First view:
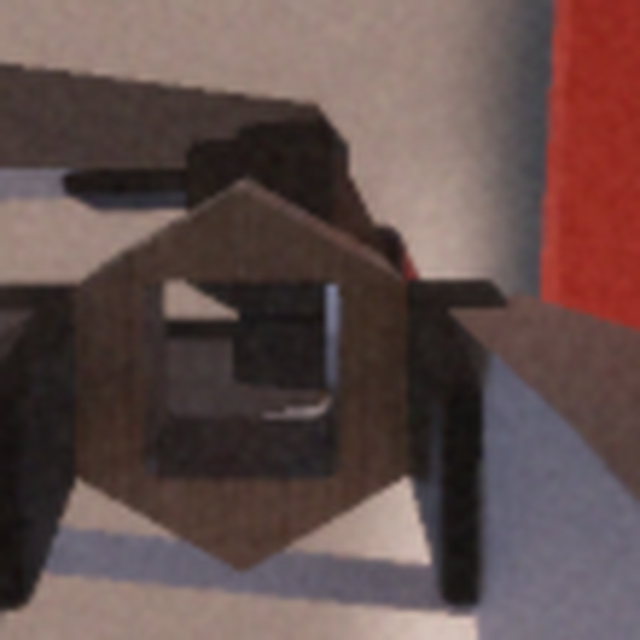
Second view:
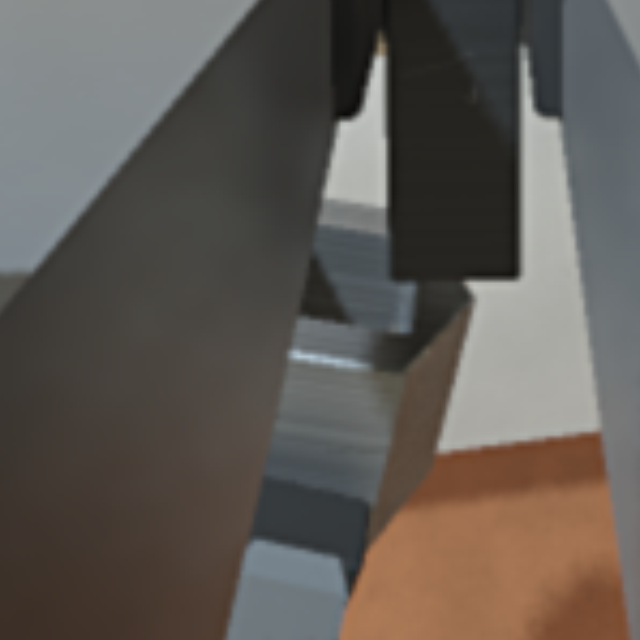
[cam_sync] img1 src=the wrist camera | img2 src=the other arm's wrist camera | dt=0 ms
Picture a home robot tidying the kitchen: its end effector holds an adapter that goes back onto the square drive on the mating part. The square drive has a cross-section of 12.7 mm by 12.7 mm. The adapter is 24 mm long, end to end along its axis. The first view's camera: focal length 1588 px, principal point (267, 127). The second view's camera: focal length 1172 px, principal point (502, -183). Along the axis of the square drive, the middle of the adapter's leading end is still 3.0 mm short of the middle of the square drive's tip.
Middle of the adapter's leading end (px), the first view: (247, 334)
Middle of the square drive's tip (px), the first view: (260, 213)
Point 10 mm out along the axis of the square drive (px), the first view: (241, 193)
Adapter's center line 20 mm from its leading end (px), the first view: (242, 372)
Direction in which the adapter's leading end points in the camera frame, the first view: [0.00, 0.00, 1.00]
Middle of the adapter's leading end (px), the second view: (351, 275)
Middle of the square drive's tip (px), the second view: (456, 243)
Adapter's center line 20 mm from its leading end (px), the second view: (319, 425)
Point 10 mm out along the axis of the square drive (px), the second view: (456, 333)
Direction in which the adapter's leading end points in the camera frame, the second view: [0.21, -0.92, -0.34]
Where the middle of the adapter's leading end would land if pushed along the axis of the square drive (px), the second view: (350, 248)
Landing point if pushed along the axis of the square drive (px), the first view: (252, 337)

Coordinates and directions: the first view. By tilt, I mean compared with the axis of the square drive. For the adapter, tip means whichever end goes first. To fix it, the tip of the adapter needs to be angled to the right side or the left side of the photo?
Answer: It needs to be angled to the right side.

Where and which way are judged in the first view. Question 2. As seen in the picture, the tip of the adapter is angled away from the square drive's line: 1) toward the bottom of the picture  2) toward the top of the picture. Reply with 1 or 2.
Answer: 2

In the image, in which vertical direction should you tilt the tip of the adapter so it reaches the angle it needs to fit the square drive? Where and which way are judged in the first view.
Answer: Down

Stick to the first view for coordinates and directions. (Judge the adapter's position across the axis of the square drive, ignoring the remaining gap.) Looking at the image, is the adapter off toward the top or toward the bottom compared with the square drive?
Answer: It's off toward the bottom of the image.

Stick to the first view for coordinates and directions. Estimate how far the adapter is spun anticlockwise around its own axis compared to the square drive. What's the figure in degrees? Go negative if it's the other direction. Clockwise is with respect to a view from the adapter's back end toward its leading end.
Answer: 0

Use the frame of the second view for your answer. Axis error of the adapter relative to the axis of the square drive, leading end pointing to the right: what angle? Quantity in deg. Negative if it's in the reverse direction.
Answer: 11

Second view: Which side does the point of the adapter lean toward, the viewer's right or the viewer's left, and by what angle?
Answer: The viewer's right, 11°
